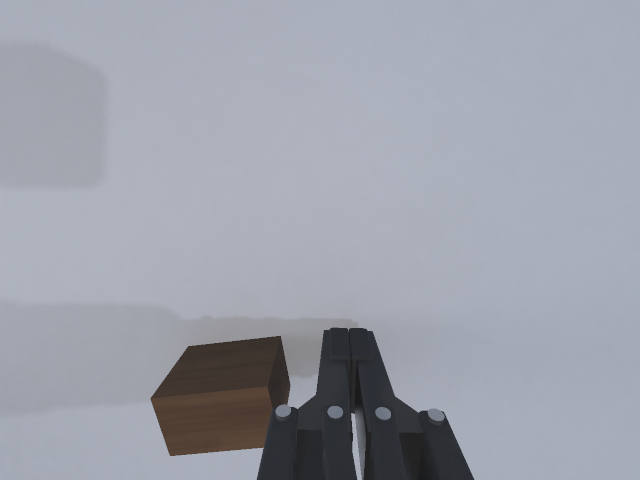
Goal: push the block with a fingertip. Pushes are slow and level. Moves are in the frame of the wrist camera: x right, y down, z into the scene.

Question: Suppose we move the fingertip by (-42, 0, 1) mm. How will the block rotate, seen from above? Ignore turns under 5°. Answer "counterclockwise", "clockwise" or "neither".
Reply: counterclockwise
